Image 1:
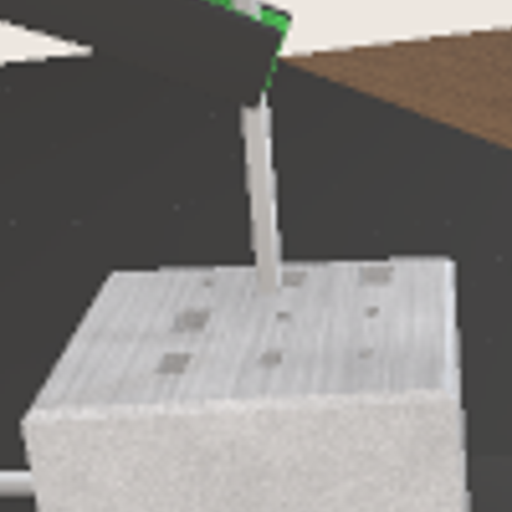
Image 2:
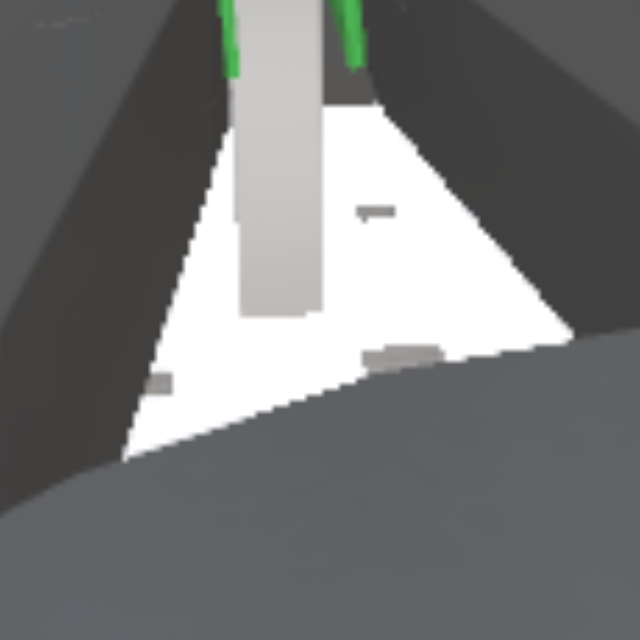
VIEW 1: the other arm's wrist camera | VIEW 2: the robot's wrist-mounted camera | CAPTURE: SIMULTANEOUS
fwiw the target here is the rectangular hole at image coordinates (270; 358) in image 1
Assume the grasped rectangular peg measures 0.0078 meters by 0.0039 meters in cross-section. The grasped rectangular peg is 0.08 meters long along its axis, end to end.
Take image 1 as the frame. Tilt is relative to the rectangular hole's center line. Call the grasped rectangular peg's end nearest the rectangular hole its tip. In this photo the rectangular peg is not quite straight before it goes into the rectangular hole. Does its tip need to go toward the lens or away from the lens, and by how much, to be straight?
Toward the lens, 2°

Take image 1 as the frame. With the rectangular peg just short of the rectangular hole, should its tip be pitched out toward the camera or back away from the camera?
Out toward the camera

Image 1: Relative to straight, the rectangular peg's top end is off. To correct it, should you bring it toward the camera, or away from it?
away

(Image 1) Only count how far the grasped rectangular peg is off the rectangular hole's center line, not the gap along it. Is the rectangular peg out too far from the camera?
Yes

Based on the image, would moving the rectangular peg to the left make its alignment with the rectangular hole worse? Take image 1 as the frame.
No
